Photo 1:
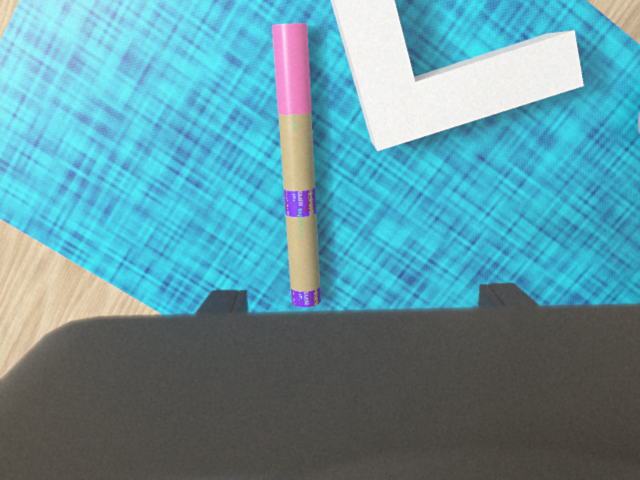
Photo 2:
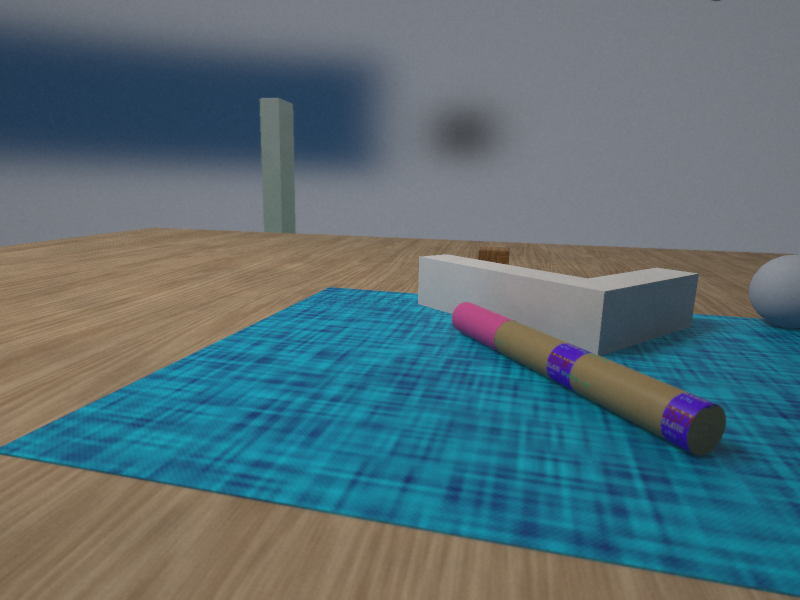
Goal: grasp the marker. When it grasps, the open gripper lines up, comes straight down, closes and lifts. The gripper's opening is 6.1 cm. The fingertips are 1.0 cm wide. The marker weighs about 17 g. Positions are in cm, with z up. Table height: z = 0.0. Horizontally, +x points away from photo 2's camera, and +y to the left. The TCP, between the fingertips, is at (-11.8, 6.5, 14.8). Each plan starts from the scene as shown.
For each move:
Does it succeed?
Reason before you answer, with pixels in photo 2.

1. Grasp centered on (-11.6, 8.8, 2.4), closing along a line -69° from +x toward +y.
Open fingertips: (486, 323) and (612, 313)
Their height above the table: 2.4 cm
Way in: clear.
Between the pads: nothing. They close 0.8 cm short of it.
Answer: No

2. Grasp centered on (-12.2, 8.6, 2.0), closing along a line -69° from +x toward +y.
Open fingertips: (492, 337) and (620, 325)
Their height above the table: 2.0 cm
Way in: clear.
Between the pads: nothing. They close 0.4 cm short of it.
Answer: No
